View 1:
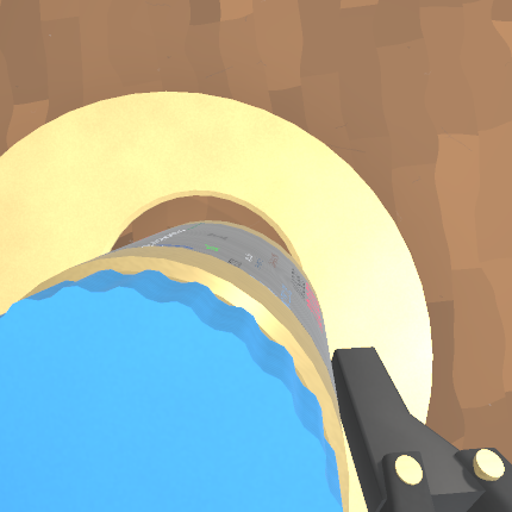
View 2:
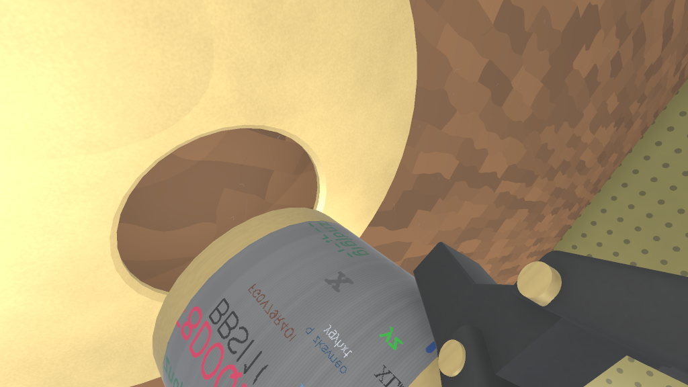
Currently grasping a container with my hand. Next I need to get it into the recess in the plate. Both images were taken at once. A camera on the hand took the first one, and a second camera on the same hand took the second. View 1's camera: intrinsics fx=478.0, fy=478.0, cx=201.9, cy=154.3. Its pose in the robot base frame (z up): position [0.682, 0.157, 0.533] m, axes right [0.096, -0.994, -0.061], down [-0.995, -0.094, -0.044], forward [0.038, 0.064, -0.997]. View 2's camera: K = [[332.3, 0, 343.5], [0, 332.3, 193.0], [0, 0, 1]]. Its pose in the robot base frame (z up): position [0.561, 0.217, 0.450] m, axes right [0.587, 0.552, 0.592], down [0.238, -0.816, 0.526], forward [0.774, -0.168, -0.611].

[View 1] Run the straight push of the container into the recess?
Not yet. Tilt the container's back end 8° right, pivoting on its leading end. Shift the container 6.5 mm left. Then push it straight in.
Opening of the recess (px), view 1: (198, 298)
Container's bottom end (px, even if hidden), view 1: (213, 328)
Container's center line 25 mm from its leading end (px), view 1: (195, 360)
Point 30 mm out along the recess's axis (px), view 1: (191, 323)
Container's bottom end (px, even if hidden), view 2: (265, 297)
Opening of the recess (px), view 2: (238, 224)
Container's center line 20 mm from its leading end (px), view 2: (301, 340)
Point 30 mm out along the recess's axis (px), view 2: (276, 280)
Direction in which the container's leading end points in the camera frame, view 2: [-0.66, -0.41, 0.64]
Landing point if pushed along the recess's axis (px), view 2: (228, 238)
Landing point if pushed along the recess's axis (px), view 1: (216, 301)
